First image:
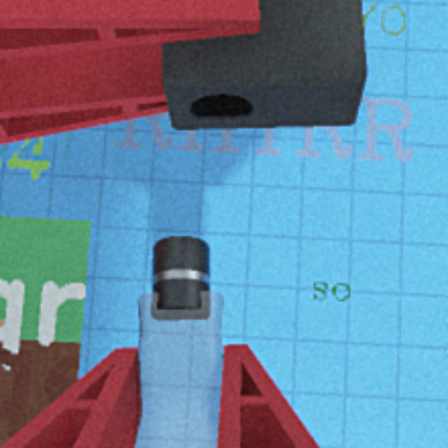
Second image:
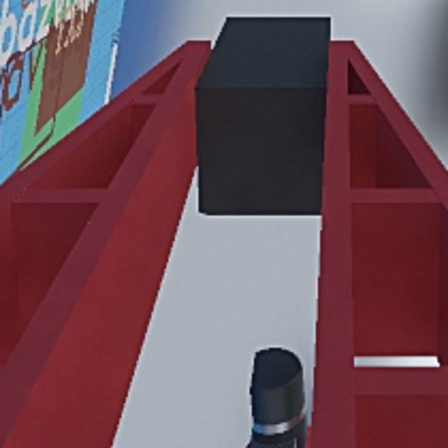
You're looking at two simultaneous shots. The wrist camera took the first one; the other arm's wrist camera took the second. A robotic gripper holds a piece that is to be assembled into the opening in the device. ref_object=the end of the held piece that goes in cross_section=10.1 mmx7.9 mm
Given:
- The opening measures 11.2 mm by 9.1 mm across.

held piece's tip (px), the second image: [270, 367]
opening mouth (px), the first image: [221, 109]
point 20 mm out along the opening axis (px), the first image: [223, 210]
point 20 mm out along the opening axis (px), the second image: [269, 301]
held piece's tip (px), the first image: [181, 246]
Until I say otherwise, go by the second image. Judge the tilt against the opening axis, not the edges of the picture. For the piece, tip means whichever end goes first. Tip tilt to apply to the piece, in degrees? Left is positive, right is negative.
-3.7°
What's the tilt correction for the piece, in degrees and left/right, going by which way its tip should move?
3.7° right
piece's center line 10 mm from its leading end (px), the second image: [275, 423]
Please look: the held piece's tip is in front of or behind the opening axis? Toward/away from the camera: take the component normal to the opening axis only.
in front
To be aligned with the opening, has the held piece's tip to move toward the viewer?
no
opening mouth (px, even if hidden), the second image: [267, 187]
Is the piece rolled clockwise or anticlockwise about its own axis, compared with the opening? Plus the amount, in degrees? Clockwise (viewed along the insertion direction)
0.0°
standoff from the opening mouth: 27 mm
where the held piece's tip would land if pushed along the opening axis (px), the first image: [181, 109]
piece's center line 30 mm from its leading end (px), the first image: [180, 420]
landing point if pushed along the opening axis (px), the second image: [267, 210]
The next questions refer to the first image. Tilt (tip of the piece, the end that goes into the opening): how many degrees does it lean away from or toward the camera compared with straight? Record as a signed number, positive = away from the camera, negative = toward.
3.7°
